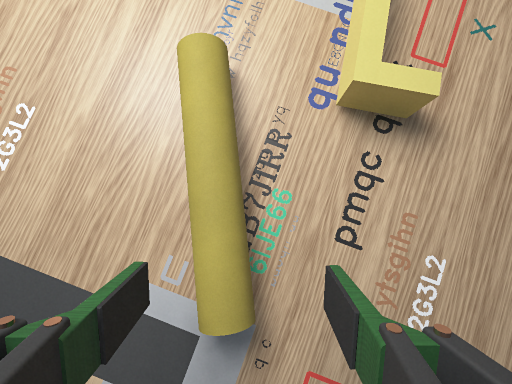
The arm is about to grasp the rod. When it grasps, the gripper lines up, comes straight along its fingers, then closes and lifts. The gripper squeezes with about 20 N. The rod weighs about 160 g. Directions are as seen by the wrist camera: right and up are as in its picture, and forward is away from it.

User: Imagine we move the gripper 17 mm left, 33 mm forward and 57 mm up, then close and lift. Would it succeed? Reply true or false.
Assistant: true

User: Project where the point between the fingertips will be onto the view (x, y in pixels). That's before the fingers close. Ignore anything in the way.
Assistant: [215, 178]

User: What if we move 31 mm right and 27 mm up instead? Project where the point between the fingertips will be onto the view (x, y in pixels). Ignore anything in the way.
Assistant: [294, 232]

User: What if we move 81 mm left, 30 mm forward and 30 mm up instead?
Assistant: [115, 221]
